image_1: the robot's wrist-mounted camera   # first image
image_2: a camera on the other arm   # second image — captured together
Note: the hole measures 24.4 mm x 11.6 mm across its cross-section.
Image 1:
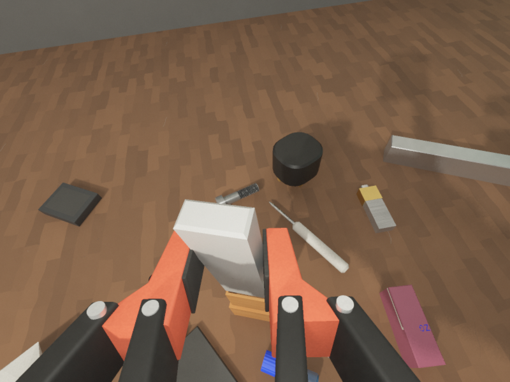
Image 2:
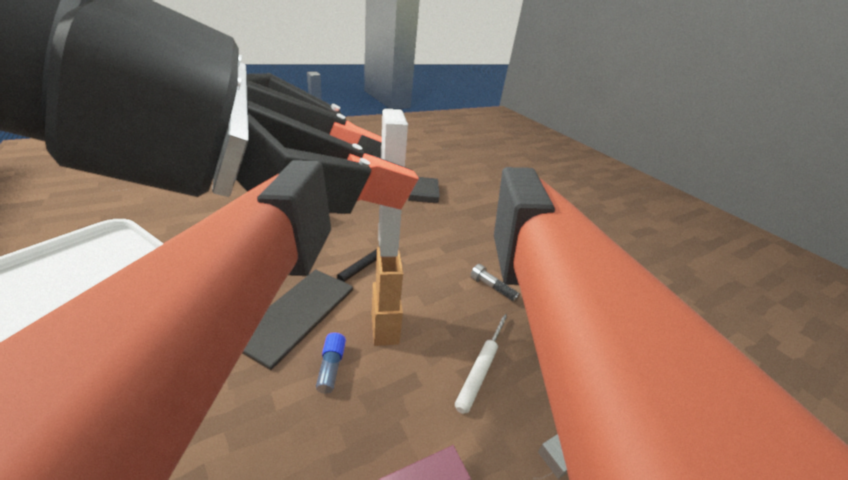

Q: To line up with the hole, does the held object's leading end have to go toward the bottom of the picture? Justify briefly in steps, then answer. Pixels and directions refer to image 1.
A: Bottom at (248, 285), hole at (249, 286)
Gap along the axis ≈ 10.9 mm
Pushed straight in, it lands at (249, 289)
Its miss has a component of 3.5 px toward the bottom of the picture
Scale that way ≈ 1.72 px/mm
Offset = 3.5 / 1.72 = 2.0 mm
Answer: No
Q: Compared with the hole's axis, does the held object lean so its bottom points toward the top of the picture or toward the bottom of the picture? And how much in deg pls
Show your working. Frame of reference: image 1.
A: Bottom at (248, 285)
50 mm back along its center line: (232, 253)
If it were straight, that would be at (239, 254)
The difference has a component of 1.2 px toward the top of the picture
At about 2.38 px/mm, that's 1.2 / 2.38 = 0.5 mm
Its top leans asin(0.5 / 50) = 1° that way, so its bottom points toward the bottom of the picture
Answer: Down, 1°
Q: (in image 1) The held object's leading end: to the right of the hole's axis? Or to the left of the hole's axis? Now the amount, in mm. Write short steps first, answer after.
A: Bottom at (248, 285), hole at (249, 286)
Gap along the axis ≈ 10.9 mm
Pushed straight in, it lands at (249, 289)
Its miss has a component of 0.1 px to the right
Scale that way ≈ 1.65 px/mm
Offset = 0.1 / 1.65 = 0.1 mm
Answer: Right, 0.1 mm
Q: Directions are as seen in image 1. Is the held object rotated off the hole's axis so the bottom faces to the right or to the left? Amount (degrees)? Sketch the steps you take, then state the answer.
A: Bottom at (248, 285)
50 mm back along its center line: (232, 253)
If it were straight, that would be at (239, 254)
The difference has a component of 7.0 px to the left
At about 2.45 px/mm, that's 7.0 / 2.45 = 2.9 mm
Its top leans asin(2.9 / 50) = 3° that way, so its bottom points to the right
Answer: Right, 3°
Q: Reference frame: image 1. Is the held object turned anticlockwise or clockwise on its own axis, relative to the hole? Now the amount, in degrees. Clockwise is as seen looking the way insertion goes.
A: Clockwise, 1°
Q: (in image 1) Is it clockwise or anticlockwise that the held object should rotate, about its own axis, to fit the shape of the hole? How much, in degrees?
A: Anticlockwise, 1°
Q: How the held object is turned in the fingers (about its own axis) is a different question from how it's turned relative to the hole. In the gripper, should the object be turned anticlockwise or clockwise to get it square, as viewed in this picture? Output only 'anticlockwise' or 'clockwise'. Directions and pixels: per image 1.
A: anticlockwise
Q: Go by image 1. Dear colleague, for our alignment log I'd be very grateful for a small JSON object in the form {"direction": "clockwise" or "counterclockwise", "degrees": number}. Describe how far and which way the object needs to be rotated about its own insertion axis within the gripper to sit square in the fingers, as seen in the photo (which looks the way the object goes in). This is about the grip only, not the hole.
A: {"direction": "counterclockwise", "degrees": 13}
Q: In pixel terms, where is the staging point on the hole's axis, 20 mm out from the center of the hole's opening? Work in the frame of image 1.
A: (247, 277)
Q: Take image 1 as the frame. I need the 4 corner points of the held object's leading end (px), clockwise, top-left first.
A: (232, 274), (268, 280), (265, 296), (228, 289)
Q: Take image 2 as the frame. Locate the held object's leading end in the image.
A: (387, 246)
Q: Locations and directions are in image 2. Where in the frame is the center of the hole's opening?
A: (389, 259)
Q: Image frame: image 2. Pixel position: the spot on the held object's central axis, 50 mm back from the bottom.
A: (391, 172)
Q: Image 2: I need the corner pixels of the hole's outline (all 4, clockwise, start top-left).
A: (379, 248), (396, 248), (400, 271), (382, 272)
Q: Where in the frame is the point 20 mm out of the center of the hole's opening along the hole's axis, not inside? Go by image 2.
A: (391, 234)
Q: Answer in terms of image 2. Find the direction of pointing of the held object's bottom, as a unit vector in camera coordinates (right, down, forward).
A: [-0.10, 0.84, 0.53]
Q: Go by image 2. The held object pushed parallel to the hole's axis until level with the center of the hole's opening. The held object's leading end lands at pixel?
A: (386, 260)
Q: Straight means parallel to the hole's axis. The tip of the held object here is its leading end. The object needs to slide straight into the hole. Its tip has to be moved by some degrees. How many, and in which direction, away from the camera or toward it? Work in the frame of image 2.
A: 3 degrees, away from the camera.
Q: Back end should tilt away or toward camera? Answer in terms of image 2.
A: toward
